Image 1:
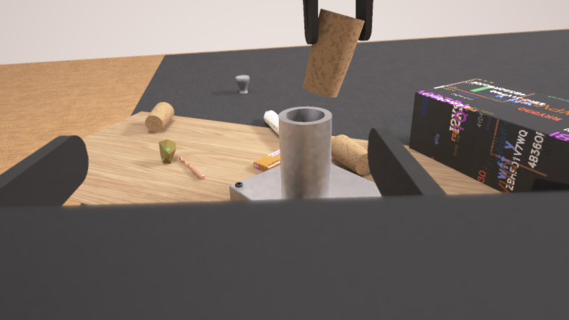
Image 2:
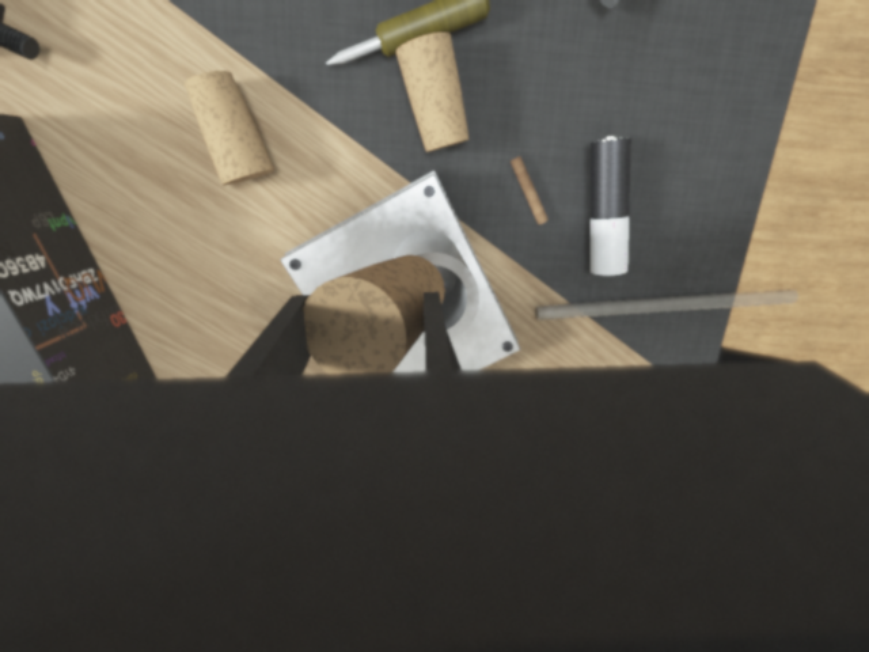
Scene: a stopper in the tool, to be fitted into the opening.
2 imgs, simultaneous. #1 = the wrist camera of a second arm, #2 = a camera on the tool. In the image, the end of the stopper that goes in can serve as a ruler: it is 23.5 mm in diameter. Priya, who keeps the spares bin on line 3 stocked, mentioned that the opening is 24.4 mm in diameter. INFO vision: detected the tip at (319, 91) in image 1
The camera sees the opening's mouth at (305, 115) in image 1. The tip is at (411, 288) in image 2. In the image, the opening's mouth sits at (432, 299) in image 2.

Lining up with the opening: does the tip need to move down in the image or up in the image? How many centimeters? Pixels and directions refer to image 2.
0.8 cm down
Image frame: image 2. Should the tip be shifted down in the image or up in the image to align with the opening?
down
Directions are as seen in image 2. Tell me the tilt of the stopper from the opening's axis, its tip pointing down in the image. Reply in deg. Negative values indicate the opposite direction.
0.0
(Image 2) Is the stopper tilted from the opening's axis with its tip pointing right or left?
right
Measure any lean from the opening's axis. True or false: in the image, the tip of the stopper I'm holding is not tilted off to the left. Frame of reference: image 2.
True
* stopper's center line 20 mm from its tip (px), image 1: (329, 57)
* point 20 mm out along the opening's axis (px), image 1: (304, 83)
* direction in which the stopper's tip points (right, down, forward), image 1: [-0.25, 0.90, 0.37]
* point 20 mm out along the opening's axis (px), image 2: (434, 316)
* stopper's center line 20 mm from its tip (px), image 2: (389, 305)
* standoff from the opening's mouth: 1.6 cm
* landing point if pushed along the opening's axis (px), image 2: (412, 277)
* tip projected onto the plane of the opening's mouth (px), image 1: (319, 118)
